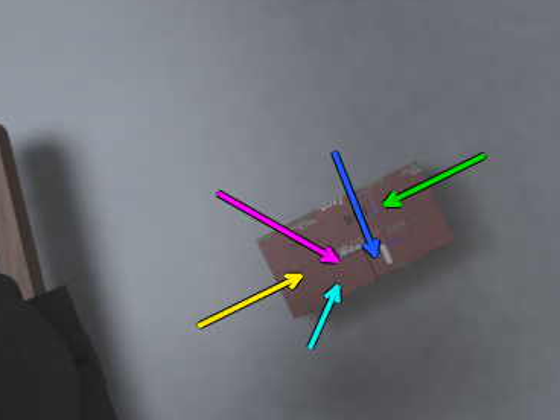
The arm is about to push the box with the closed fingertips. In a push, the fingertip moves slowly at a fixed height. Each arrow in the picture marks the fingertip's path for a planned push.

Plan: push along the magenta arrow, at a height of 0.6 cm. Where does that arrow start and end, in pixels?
From (219, 193) to (335, 260)

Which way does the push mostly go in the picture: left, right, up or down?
right

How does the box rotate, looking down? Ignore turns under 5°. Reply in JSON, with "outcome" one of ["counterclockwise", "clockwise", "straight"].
{"outcome": "counterclockwise"}
